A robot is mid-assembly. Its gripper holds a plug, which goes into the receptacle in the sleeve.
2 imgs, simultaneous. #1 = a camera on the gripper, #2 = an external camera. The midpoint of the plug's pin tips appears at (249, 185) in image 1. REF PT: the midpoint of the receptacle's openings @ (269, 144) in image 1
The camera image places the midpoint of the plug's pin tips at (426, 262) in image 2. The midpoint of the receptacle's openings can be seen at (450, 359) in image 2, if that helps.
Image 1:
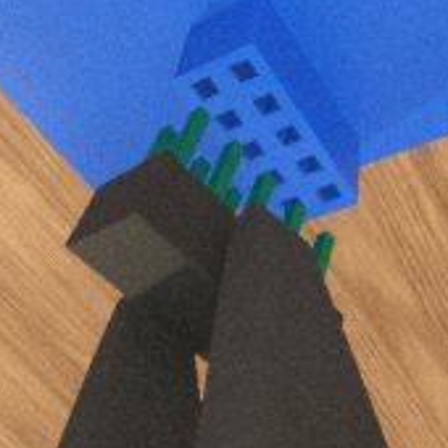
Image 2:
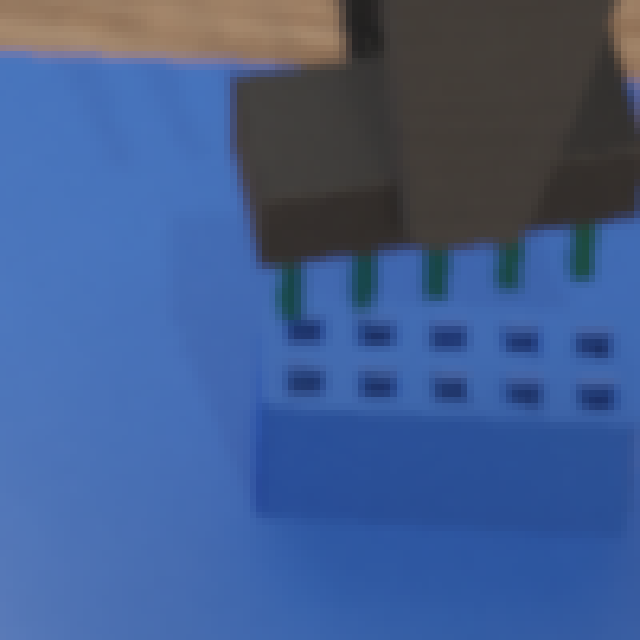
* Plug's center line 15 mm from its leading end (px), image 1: (223, 251)
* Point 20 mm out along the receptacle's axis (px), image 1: (258, 220)
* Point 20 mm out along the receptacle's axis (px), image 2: (465, 230)
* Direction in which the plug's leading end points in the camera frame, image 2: [0.07, 0.64, 0.76]
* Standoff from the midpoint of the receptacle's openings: 15 mm
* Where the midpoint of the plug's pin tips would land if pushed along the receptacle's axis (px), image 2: (416, 358)
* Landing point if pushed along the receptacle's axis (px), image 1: (258, 130)
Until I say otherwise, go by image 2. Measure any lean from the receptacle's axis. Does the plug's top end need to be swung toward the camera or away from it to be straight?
The top end needs to be swung away from the camera.
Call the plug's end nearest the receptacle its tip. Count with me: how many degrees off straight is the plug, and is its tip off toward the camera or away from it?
10 degrees, away from the camera.
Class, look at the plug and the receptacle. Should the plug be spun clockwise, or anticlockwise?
clockwise
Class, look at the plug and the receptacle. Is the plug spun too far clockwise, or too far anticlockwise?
anticlockwise
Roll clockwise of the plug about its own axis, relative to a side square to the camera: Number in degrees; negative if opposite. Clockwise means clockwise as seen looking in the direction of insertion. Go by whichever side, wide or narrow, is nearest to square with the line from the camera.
-16
